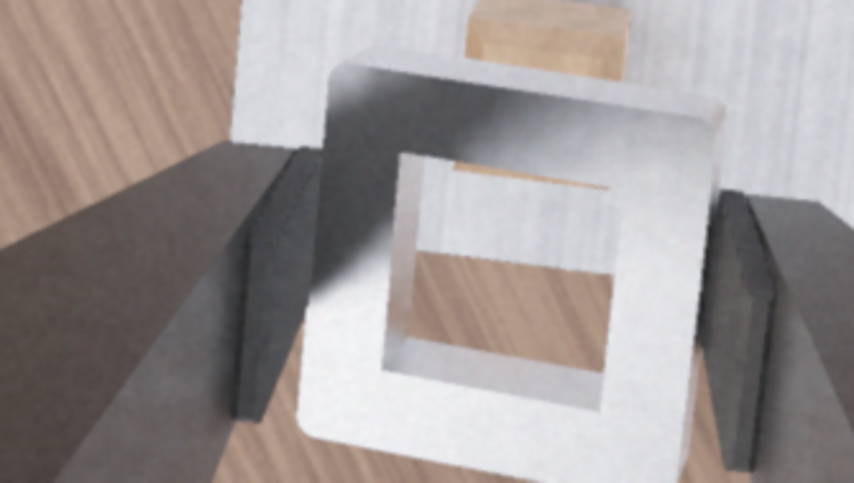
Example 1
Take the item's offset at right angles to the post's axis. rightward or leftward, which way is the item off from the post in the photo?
rightward
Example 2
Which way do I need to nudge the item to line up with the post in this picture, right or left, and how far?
Left, 3.0 mm
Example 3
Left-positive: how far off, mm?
-3.0 mm
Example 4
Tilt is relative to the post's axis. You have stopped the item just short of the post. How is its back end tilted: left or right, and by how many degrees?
Left, 7.6°
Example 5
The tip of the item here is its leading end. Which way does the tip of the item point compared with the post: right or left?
Right
